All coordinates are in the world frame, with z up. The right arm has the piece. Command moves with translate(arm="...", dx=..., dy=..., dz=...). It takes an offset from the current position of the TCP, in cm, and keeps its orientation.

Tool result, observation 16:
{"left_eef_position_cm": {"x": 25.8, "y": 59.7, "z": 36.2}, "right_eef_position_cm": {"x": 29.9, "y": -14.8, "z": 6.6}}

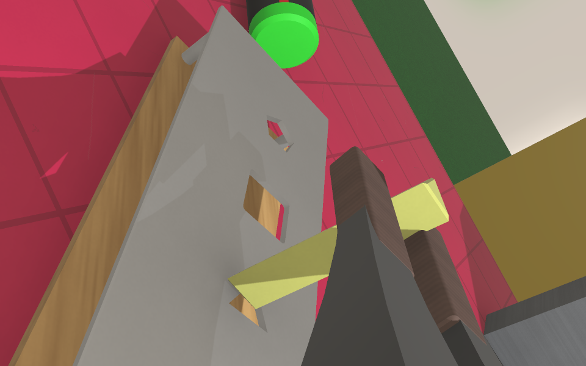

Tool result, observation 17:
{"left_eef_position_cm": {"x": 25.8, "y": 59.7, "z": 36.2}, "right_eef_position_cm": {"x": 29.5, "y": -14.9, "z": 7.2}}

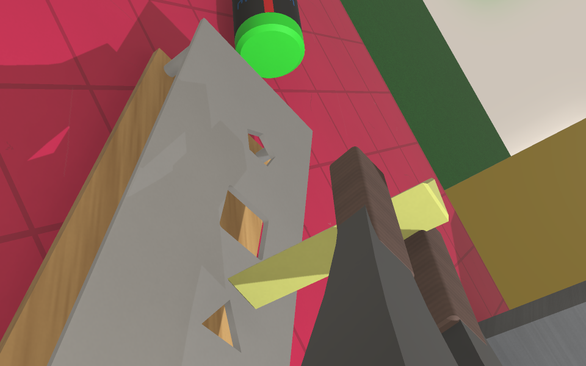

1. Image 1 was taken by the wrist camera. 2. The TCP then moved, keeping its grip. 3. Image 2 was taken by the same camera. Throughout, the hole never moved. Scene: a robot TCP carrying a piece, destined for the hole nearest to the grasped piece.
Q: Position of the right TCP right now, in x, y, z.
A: {"x": 29.5, "y": -14.9, "z": 7.2}
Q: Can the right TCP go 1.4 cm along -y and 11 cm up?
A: translate(arm="right", dx=0.0, dy=-1.4, dz=11.0)
